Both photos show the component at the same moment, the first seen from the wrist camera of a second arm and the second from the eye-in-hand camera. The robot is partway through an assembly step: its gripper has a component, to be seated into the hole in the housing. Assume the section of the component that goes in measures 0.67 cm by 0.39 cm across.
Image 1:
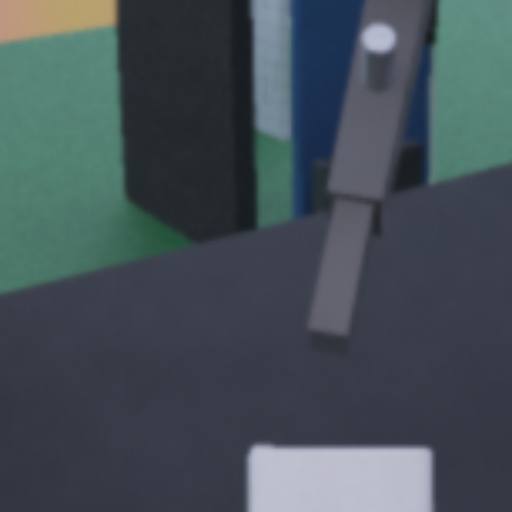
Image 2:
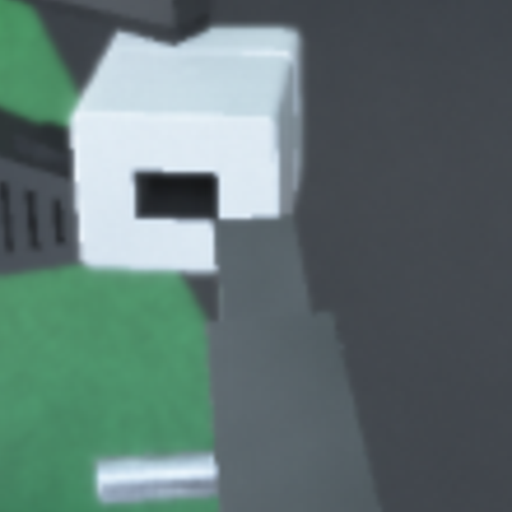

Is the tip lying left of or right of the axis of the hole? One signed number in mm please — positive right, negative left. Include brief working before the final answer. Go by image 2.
Tip at (253, 235), hole at (176, 195)
Gap along the axis ≈ 11.4 mm
Pushed straight in, it lands at (268, 177)
Its miss has a component of 82.5 px right
Scale that way ≈ 11.27 px/mm
Offset = 82.5 / 11.27 = 7.3 mm
So: +7.3
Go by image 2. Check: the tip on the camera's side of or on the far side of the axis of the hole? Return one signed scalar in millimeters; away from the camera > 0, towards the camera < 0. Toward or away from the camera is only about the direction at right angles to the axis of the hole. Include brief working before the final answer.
Image 2: tip at (253, 235), hole at (176, 195)
Image 1: tip at (328, 342), hole at (344, 452)
Let g be the gap along the axis, d the offset away from image 2's camera, and s the offset to the right in image 2
s ≈ 7.3 mm
In image 2 it looks 0.9 mm out along the axis: 0.46 g + 0.89 d - 0.04 s = 0.9
In image 1 it looks 11.0 mm out along the axis: 1.0 g + 0.01 d - 0.04 s = 11.0
Solving: g = 11.3 mm, d = -4.5 mm
So: -4.5
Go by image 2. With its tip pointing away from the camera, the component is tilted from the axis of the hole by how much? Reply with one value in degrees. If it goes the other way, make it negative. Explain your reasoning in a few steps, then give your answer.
Tip at (253, 235)
30 mm back along its center line: (292, 488)
If it were straight, that would be at (204, 431)
The difference has a component of 38.4 px away from the camera
At about 11.78 px/mm, that's 38.4 / 11.78 = 3.3 mm
Its back end leans asin(3.3 / 30) = 6° that way, so its tip points towards the camera
So: -6
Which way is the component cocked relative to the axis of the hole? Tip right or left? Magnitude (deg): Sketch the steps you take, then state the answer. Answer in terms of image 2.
Tip at (253, 235)
30 mm back along its center line: (292, 488)
If it were straight, that would be at (204, 431)
The difference has a component of 102.5 px right
At about 14.65 px/mm, that's 102.5 / 14.65 = 7.0 mm
Its back end leans asin(7.0 / 30) = 13° that way, so its tip points left
So: 13° left
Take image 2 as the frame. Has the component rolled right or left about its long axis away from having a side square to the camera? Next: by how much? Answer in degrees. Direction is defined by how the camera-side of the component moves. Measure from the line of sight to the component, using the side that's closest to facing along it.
5° right
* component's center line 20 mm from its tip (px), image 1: (365, 166)
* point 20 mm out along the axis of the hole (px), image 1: (346, 241)
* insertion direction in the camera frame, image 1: [0.00, 0.95, -0.32]
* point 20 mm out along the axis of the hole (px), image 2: (138, 302)
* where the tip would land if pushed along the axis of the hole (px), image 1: (327, 455)
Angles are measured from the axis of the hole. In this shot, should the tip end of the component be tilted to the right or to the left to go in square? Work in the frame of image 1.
It should be tilted to the right.
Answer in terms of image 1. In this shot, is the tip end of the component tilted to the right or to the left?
It's tilted to the left.
